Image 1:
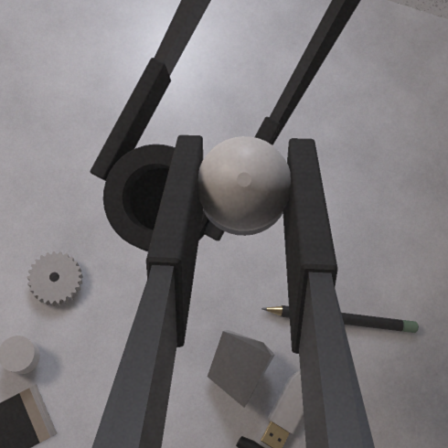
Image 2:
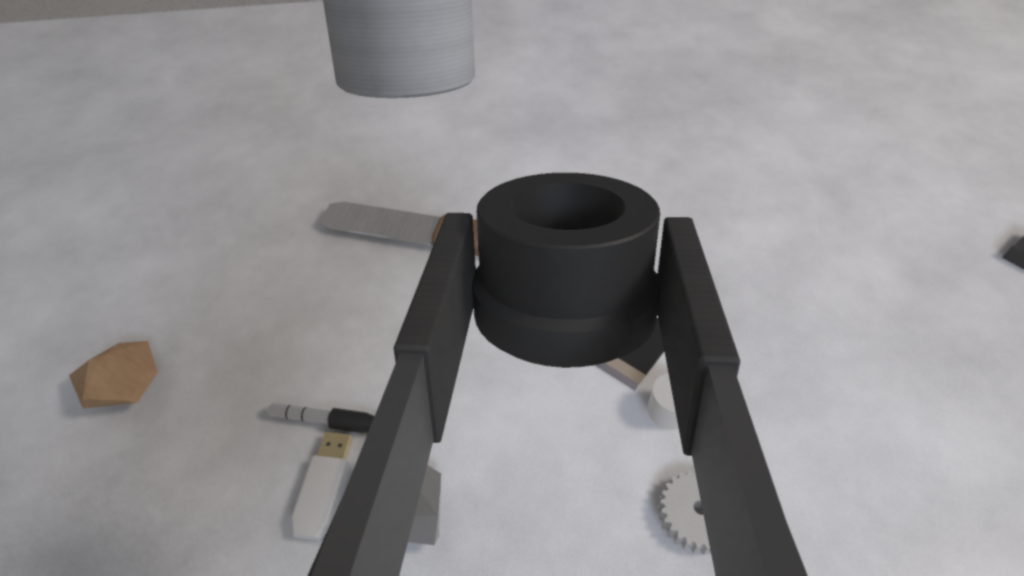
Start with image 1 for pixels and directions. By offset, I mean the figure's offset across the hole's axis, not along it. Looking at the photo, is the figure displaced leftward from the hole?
No

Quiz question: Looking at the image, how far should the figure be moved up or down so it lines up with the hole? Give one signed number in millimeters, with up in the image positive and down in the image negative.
+1 mm
